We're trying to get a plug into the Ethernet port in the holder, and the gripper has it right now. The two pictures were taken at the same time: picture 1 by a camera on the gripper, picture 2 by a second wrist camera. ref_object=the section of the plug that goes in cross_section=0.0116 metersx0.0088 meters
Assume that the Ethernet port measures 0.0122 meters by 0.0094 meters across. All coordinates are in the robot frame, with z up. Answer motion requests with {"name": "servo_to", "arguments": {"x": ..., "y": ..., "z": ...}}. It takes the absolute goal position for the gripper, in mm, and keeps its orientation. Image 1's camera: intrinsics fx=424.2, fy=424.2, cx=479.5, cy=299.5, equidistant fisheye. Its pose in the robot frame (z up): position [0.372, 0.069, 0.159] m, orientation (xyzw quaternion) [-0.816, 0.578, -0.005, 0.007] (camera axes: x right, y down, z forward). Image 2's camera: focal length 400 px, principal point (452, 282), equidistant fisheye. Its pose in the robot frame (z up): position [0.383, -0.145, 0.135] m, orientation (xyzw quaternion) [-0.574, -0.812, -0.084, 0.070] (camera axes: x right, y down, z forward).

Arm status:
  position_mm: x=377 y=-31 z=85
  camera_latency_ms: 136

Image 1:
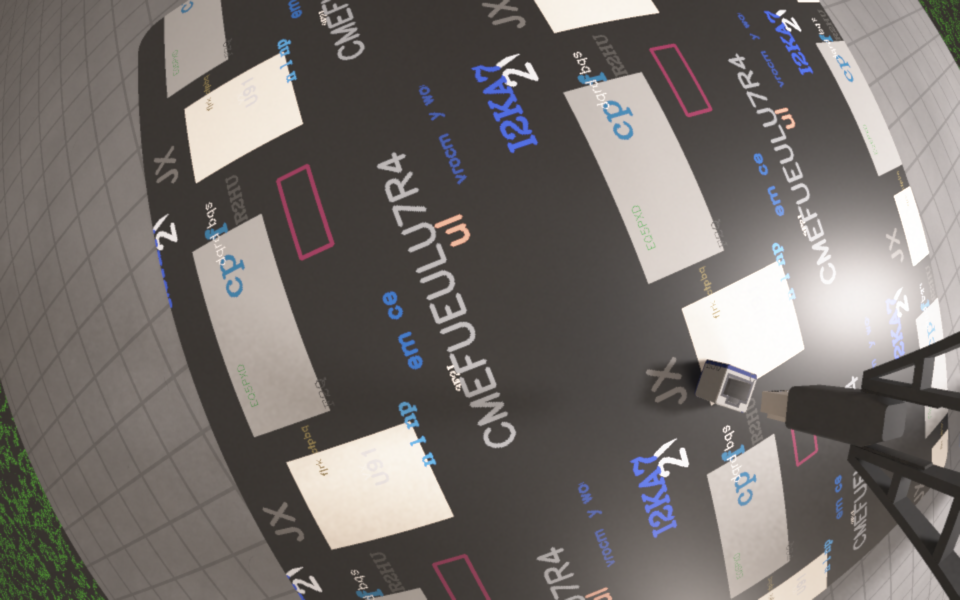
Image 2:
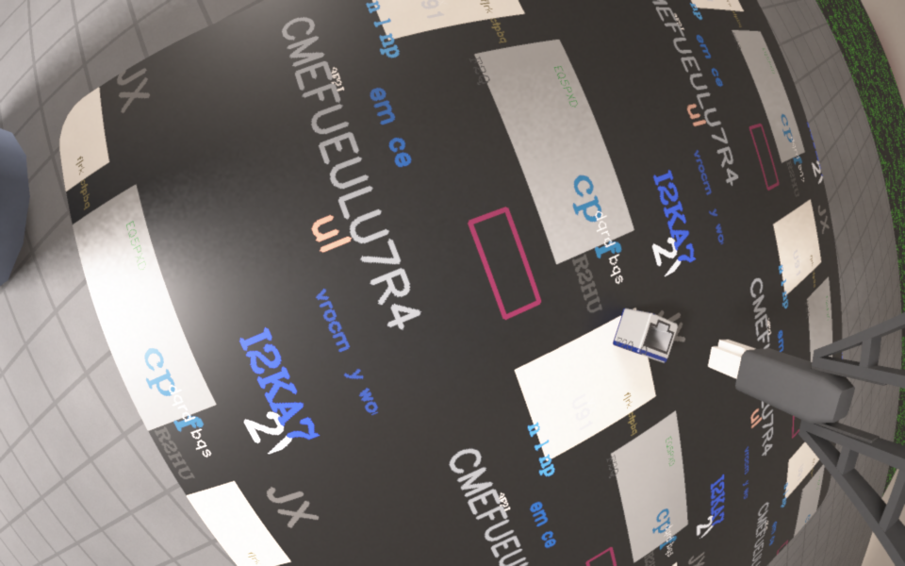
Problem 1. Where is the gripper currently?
x=377 y=-31 z=85
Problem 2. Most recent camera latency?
136 ms
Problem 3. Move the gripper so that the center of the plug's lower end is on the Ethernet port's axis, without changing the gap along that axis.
{"name": "servo_to", "arguments": {"x": 377, "y": -36, "z": 85}}
